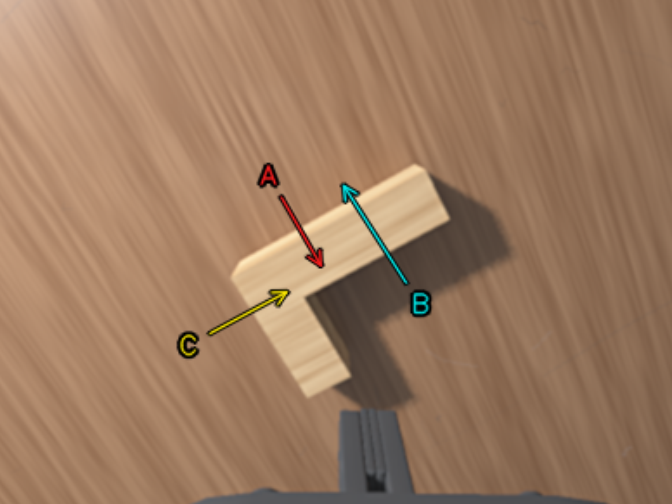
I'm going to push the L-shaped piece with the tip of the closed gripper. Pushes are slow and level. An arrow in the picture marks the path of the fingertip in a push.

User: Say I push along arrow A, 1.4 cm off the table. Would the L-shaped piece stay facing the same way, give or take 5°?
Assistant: Yes
